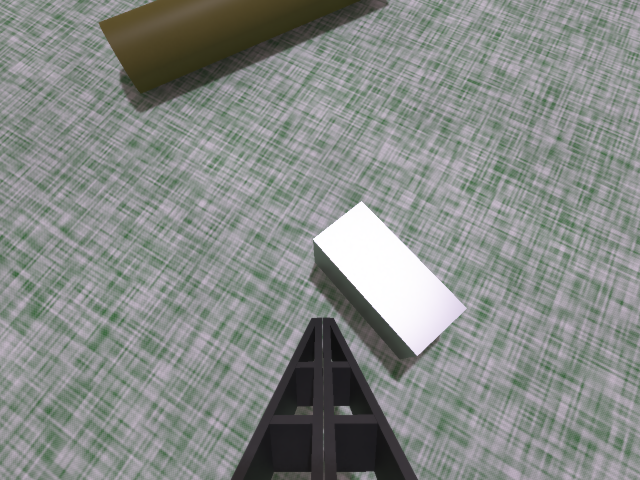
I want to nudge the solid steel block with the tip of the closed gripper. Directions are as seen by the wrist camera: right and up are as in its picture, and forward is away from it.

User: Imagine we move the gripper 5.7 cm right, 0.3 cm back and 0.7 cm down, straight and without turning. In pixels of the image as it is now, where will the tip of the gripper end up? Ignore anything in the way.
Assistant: [486, 354]

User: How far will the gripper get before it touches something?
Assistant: About 2.1 cm

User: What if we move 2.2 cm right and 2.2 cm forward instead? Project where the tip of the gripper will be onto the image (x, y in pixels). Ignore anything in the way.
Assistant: [374, 318]

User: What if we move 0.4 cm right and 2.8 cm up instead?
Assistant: [335, 253]
